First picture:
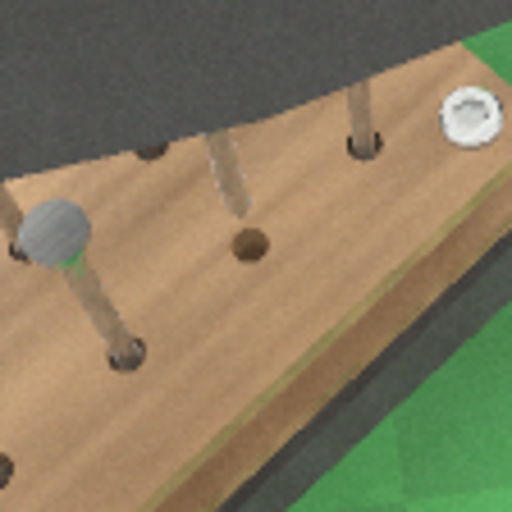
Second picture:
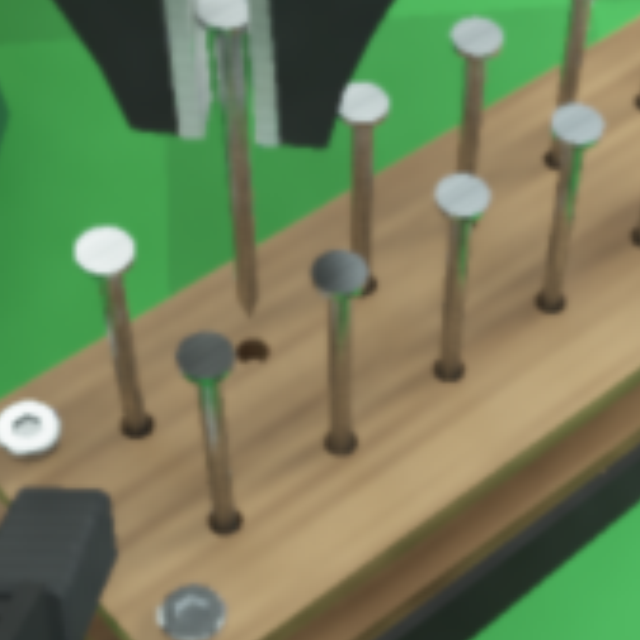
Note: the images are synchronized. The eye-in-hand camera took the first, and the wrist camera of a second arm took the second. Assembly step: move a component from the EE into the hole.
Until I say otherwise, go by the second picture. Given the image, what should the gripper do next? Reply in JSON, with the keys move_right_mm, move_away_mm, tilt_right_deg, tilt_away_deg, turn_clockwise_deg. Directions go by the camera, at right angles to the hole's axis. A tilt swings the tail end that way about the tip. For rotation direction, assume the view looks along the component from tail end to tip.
{"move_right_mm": 0.0, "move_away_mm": 0.0, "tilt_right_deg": 0, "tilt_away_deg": 0, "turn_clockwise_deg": 0}
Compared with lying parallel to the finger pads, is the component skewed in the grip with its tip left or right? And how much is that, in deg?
0°
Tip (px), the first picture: (242, 218)
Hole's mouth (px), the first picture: (250, 245)
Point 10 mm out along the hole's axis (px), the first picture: (237, 201)
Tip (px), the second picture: (249, 316)
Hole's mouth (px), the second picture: (252, 352)
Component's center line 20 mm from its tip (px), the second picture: (239, 186)
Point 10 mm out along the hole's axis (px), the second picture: (247, 293)
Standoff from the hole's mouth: 6 mm
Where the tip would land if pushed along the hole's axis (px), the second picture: (252, 352)
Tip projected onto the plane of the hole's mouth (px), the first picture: (250, 245)
